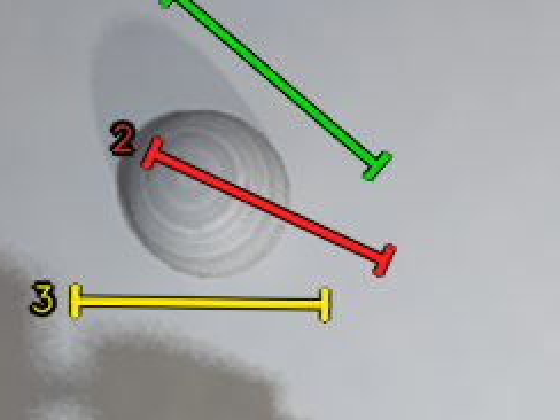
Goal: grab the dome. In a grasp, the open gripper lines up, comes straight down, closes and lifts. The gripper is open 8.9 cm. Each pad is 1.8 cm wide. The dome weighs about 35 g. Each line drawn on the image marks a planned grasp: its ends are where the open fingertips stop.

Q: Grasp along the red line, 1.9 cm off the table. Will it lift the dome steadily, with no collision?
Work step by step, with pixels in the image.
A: Open fingertips: (152, 153) and (384, 260)
Way in: a finger hits the dome at (142, 157).
Answer: No
